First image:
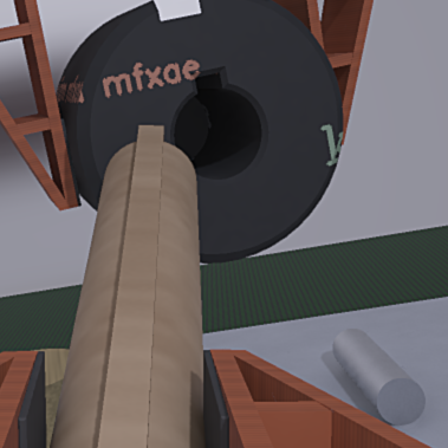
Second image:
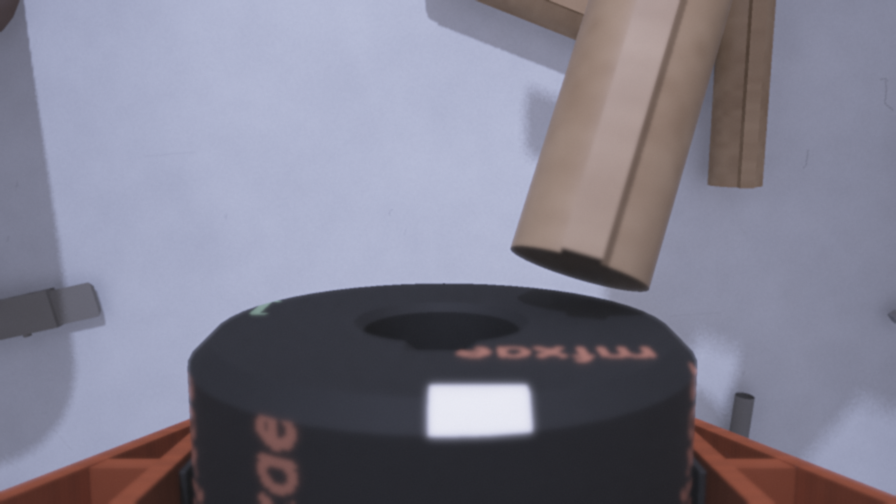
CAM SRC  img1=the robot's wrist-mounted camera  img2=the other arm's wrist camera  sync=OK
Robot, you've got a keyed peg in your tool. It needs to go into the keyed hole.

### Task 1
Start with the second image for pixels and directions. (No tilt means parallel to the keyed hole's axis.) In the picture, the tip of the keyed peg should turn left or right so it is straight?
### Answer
right
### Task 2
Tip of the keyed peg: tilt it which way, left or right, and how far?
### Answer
17° to the right
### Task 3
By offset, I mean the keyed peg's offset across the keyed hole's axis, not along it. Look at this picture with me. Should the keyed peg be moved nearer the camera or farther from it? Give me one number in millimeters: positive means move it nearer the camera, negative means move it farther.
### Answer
+6.0 mm
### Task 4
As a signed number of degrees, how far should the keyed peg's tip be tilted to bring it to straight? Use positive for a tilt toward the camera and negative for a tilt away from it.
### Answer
-17°
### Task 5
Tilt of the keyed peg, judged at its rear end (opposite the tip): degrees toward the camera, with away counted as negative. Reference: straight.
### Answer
-17°
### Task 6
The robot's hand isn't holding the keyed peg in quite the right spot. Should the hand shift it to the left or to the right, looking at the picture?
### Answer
It should shift it to the left.
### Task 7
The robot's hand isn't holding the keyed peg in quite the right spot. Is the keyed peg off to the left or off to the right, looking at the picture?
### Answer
It's off to the right.
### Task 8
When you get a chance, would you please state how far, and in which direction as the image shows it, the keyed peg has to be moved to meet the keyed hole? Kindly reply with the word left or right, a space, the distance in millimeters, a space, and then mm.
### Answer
left 14.0 mm
